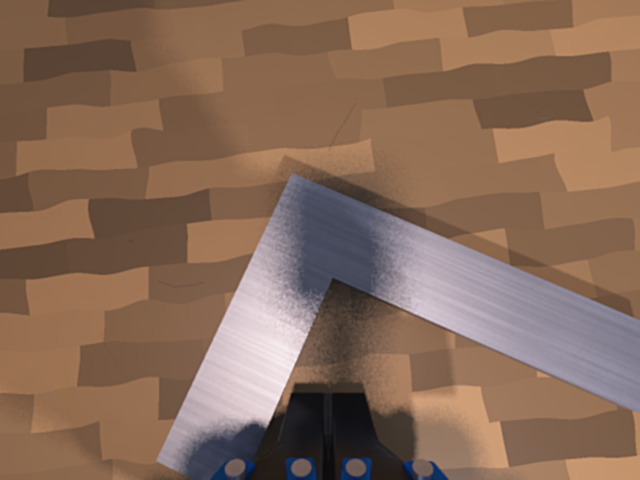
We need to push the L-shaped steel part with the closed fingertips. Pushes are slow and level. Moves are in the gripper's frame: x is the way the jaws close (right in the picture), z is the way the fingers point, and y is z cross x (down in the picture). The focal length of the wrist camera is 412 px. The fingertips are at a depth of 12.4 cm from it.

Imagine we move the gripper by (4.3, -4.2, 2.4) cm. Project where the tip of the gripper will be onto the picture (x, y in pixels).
(461, 257)

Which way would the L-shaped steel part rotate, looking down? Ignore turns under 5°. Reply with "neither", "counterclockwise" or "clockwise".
counterclockwise

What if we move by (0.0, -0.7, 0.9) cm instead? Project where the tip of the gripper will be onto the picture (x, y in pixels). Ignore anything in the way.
(327, 381)
